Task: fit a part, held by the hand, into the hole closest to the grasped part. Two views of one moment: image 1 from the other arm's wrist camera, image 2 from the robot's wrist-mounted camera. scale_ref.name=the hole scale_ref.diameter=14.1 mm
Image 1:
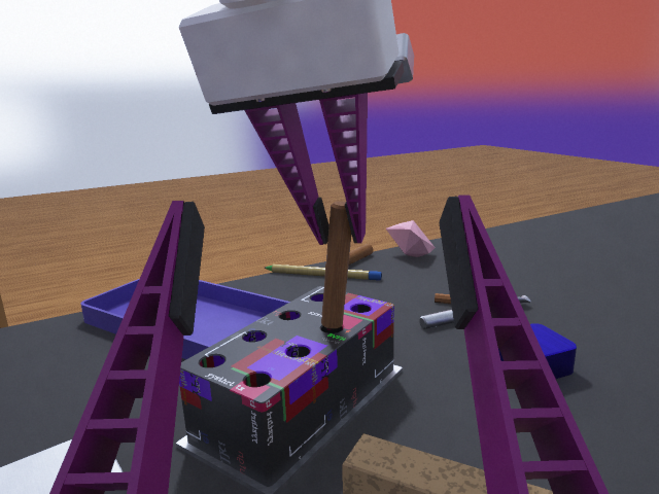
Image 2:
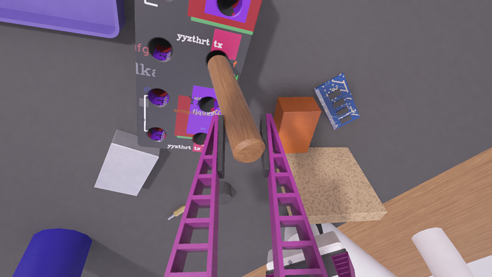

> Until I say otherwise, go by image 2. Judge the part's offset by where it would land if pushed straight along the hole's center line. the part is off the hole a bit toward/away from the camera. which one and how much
away, 1 mm
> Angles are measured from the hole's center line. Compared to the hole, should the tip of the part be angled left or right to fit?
Right.
